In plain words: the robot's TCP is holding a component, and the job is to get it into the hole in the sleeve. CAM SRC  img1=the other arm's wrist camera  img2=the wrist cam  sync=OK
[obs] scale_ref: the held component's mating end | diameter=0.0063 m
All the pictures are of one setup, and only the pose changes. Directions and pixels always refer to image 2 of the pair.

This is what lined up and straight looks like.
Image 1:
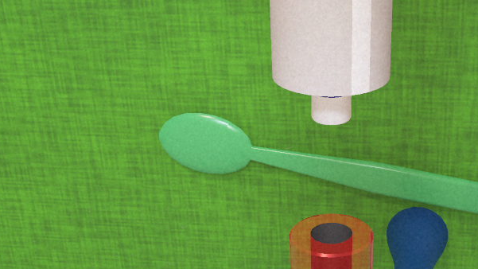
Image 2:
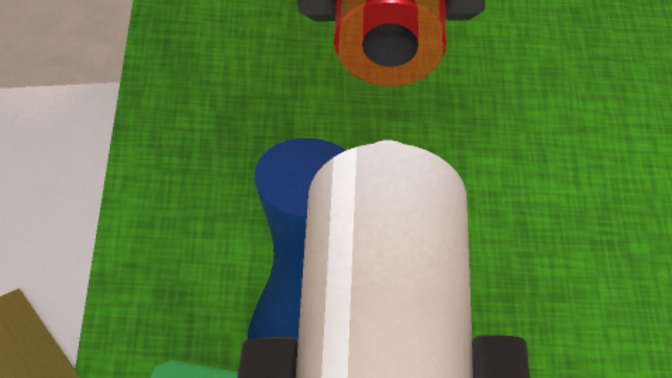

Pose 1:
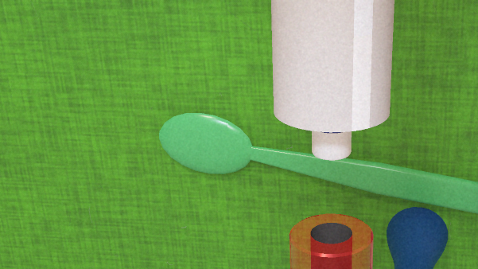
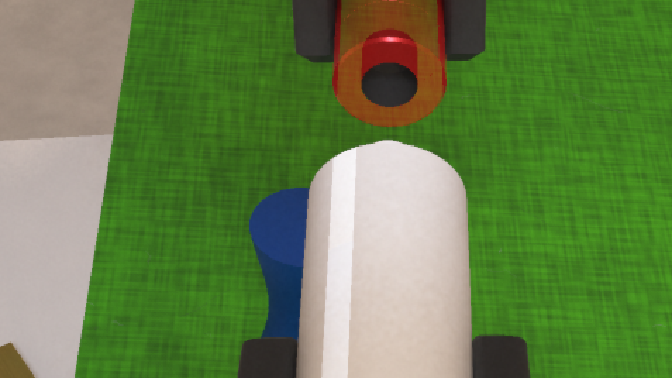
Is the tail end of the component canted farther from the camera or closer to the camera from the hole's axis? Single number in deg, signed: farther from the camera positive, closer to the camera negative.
2

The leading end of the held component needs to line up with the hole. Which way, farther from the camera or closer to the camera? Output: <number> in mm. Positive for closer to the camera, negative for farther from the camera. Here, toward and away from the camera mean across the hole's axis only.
-1.3
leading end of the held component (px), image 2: [388, 158]
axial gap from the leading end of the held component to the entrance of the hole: 15.8 mm

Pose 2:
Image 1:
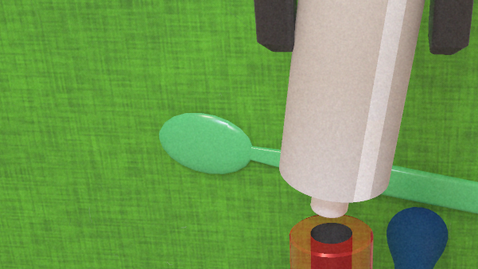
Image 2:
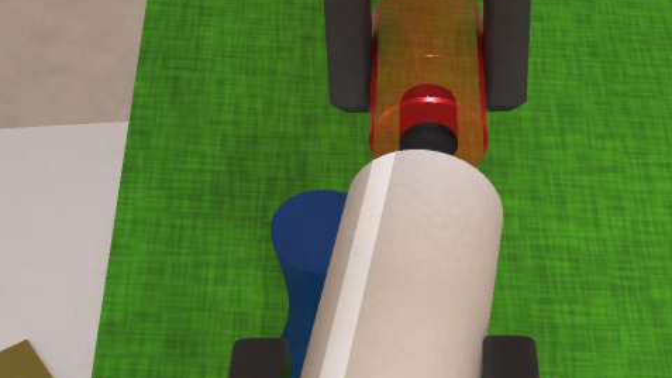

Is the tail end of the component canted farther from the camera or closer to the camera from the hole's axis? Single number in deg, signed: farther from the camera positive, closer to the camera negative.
-4

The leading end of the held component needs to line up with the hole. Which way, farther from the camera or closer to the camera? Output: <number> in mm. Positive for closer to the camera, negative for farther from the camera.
0.0
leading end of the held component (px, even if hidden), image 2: [432, 172]
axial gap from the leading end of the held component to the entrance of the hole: 4.9 mm

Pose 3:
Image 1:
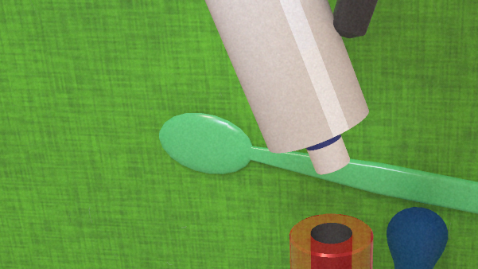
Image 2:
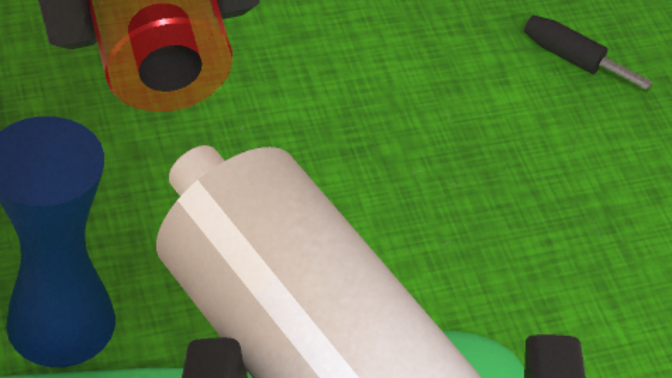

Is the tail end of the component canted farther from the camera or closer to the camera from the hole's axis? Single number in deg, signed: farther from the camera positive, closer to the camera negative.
9

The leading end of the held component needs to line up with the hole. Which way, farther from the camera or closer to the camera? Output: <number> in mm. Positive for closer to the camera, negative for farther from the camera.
5.6
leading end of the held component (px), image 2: [191, 165]
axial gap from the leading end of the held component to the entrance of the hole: 10.0 mm
